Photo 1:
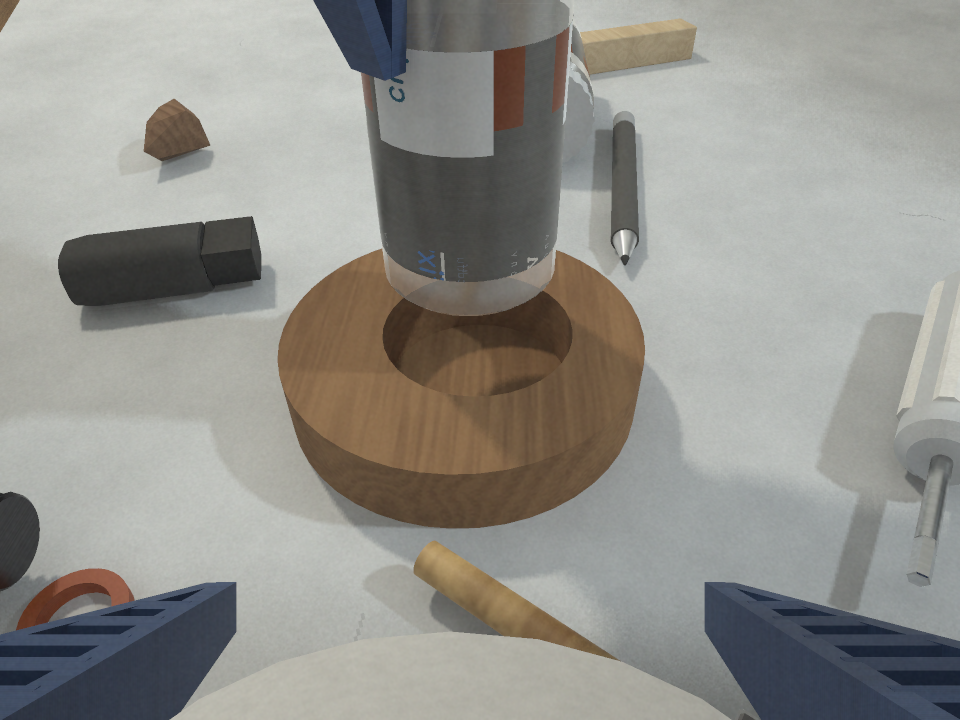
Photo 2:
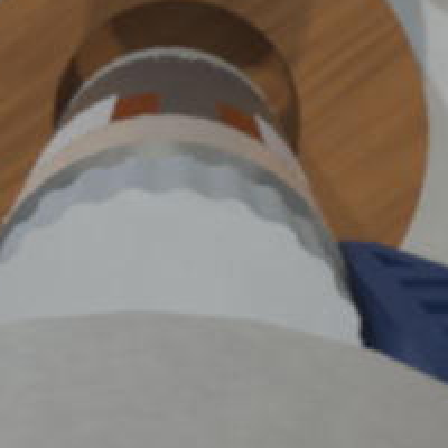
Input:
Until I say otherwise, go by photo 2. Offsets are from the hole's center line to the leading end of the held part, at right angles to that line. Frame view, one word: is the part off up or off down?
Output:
down

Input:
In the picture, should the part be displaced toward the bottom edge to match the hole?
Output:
No

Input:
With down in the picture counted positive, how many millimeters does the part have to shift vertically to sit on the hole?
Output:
-3.0 mm

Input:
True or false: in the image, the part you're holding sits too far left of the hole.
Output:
True
